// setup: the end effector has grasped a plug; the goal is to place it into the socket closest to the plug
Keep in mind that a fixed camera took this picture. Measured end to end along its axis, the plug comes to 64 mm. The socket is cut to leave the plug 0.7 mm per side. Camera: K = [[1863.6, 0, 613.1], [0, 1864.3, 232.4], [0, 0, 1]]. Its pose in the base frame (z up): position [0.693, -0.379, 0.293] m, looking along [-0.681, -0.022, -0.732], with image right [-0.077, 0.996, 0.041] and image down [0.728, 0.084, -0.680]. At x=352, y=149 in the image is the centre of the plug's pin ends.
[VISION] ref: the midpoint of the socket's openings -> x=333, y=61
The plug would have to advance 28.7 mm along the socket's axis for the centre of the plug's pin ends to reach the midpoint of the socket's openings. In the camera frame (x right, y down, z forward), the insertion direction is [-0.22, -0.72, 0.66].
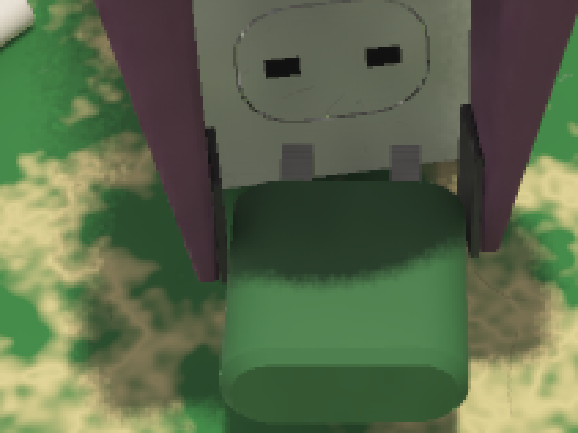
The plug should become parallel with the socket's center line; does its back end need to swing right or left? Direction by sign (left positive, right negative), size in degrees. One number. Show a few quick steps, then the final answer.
Tip at x=352, y=149
50 mm back along its center line: x=346, y=337
If it were straight, that would be at x=385, y=331
The difference has a component of 38.7 px left
At about 5.32 px/mm, that's 38.7 / 5.32 = 7.3 mm
Its back end leans asin(7.3 / 50) = 8° that way, so its tip points right
=> -8
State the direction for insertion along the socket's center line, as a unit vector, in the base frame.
[-0.96, -0.29, 0.00]
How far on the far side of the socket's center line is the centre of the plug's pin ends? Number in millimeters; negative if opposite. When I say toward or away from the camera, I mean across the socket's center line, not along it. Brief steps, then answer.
Tip at x=352, y=149, socket at x=333, y=61
Gap along the axis ≈ 28.7 mm
Pushed straight in, it lands at x=335, y=58
Its miss has a component of 2.9 px closer to the camera
Scale that way ≈ 3.44 px/mm
Offset = 2.9 / 3.44 = 0.8 mm
=> -0.8
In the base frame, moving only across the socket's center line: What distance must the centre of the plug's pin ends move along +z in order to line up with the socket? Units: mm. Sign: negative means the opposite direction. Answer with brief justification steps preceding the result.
Move right ≈ -0.6 mm, along [-0.29, 0.95, 0.07]
Move farther from the camera ≈ 0.8 mm, along [-0.02, 0.06, -1.00]
z: -0.6 × 0.07 + 0.8 × -1.0 = -0.8 mm
=> -0.8
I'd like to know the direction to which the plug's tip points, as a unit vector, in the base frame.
[-0.99, -0.15, 0.01]
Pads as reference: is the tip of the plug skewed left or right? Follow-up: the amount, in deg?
Right, 8°
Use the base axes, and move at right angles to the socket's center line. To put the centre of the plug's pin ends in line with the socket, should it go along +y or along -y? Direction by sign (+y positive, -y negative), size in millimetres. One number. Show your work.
Move right ≈ -0.6 mm, along [-0.29, 0.95, 0.07]
Move farther from the camera ≈ 0.8 mm, along [-0.02, 0.06, -1.00]
y: -0.6 × 0.95 + 0.8 × 0.06 = -0.5 mm
=> -0.5
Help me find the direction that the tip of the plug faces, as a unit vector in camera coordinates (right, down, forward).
[-0.07, -0.74, 0.67]
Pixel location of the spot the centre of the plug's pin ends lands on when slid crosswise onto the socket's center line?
x=349, y=153
